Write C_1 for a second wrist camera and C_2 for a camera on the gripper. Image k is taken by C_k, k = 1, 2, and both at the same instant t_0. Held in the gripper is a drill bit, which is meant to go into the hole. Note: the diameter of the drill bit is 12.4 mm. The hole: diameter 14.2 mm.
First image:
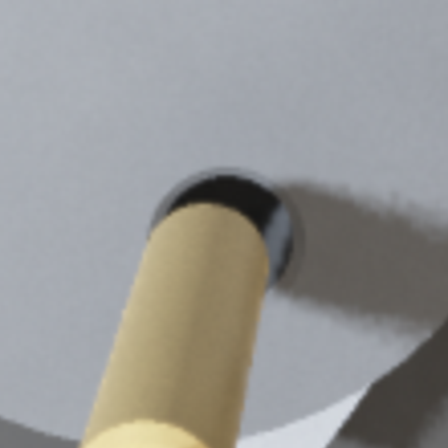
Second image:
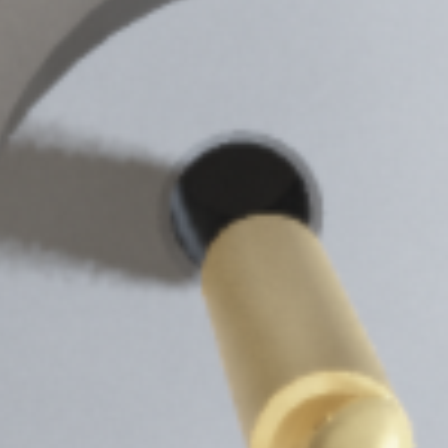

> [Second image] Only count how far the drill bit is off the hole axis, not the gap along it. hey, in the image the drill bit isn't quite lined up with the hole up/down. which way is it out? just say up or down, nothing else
down

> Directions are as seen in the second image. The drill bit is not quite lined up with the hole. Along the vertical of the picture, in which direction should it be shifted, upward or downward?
Upward

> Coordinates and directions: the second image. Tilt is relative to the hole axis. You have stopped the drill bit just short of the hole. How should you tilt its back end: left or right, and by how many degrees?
Left, 4°

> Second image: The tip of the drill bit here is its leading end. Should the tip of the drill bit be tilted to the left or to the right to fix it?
The tip should be tilted to the right.

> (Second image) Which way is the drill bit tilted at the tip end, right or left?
Left

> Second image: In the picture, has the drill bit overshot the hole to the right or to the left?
It has overshot to the right.

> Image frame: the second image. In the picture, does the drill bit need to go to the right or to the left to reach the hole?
It needs to go to the left.
